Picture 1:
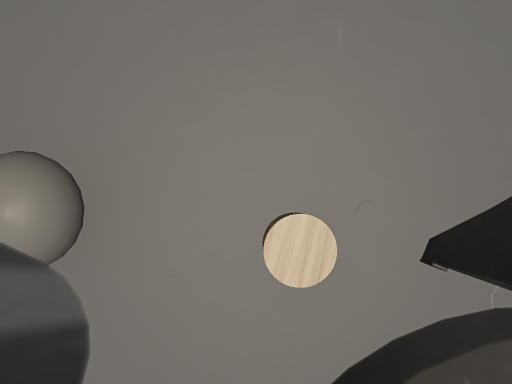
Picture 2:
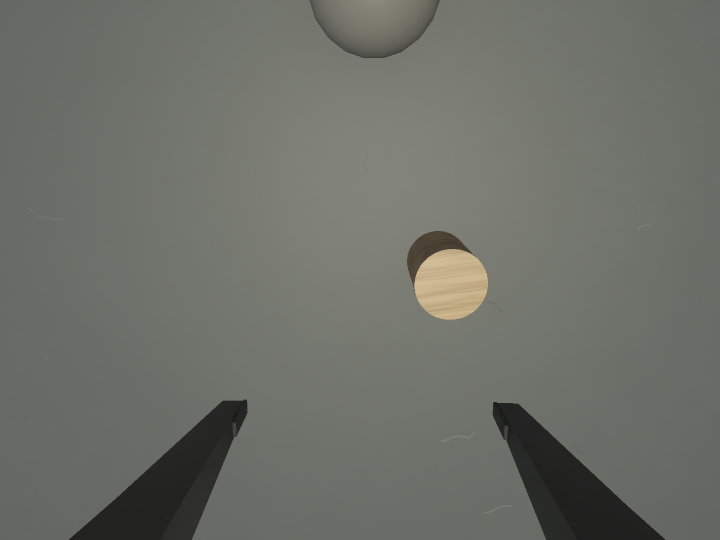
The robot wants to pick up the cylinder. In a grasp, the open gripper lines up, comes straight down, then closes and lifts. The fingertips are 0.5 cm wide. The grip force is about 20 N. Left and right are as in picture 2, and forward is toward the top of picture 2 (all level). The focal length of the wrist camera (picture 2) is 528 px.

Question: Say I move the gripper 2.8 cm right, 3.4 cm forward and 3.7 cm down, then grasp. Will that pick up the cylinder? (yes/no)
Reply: yes

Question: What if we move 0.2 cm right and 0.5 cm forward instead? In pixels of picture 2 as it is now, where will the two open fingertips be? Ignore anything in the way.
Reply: [252, 391] and [498, 394]
